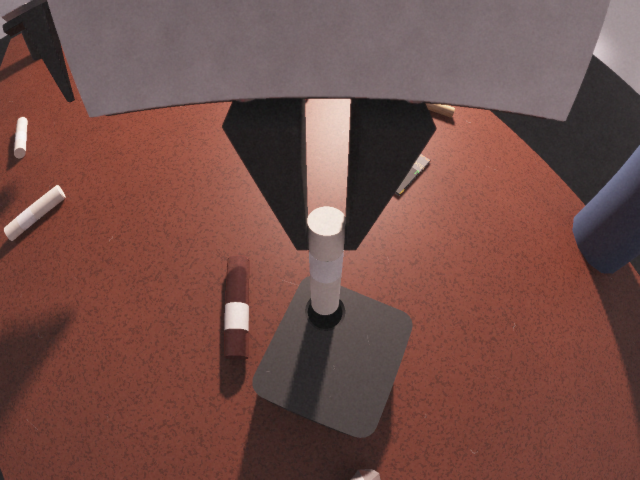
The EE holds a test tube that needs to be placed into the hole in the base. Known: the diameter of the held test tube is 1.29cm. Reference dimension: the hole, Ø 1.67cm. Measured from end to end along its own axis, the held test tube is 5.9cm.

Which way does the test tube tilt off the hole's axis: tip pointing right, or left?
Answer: Right

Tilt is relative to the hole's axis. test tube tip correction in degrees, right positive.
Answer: -6

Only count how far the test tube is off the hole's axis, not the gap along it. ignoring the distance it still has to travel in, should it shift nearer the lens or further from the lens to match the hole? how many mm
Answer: nearer the lens, 2.8 mm

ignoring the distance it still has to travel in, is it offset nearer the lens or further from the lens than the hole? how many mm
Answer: further from the lens, 2.8 mm

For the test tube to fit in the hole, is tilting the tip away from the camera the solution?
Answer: Yes

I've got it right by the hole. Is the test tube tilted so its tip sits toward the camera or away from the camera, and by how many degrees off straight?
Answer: Tip toward the camera, 7°
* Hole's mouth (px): (325, 311)
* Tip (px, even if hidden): (325, 303)
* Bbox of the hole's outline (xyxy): [307, 295, 342, 328]
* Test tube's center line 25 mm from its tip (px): (325, 275)
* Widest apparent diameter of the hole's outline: 35 px
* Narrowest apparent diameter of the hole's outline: 33 px
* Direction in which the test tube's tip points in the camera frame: [0.00, 0.62, 0.78]
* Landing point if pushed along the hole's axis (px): (324, 305)
